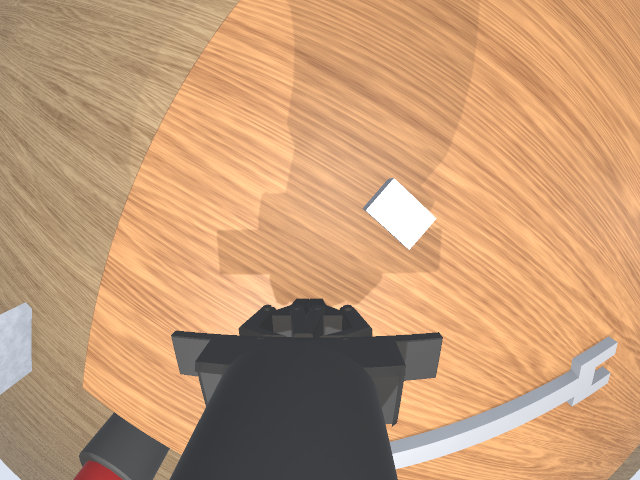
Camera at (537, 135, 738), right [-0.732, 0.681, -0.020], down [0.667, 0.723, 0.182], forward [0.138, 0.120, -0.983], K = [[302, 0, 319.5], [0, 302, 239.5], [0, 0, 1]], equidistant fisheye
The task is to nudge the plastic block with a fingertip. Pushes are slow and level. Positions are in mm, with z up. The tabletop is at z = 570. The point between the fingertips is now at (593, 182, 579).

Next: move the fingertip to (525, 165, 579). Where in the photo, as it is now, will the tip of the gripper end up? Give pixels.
(380, 210)

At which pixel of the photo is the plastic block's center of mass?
(398, 213)

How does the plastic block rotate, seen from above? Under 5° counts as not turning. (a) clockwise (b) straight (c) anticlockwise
a
